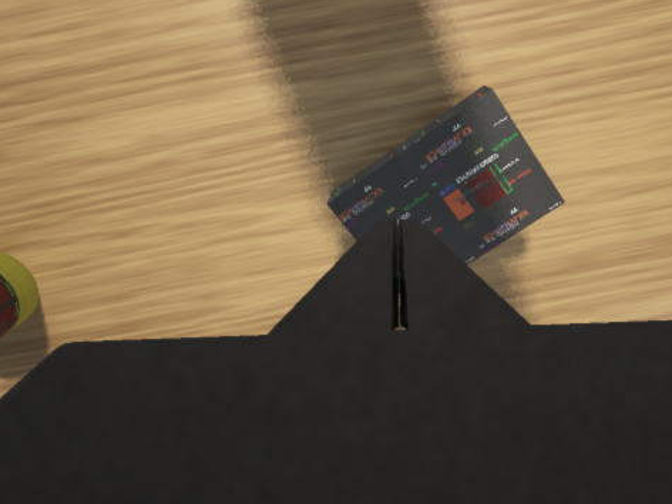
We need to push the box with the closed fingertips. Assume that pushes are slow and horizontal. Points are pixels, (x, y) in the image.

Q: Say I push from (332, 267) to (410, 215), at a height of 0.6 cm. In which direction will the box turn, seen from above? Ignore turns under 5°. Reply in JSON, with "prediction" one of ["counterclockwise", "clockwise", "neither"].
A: {"prediction": "neither"}
